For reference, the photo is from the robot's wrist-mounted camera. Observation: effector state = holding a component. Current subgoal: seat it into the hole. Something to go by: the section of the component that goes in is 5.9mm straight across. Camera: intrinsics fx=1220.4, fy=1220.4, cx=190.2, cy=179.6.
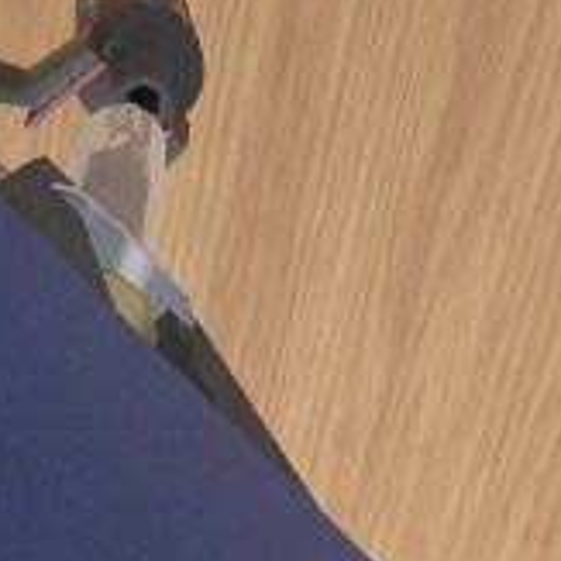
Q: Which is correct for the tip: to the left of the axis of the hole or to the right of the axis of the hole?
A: left
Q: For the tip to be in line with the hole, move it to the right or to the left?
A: right
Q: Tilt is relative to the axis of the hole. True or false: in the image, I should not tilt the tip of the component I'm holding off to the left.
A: False
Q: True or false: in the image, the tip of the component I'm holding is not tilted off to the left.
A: True
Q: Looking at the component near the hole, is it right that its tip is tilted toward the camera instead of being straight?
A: No
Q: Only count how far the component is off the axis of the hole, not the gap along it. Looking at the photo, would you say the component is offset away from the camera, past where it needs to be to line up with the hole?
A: No
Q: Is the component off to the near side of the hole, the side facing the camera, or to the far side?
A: near
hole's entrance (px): [142, 103]
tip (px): [130, 113]
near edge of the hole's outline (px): [141, 86]
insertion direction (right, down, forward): [-0.08, -0.37, 0.93]
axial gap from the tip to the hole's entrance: 17.1 mm
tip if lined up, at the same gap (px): [146, 130]
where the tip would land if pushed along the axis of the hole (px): [127, 87]
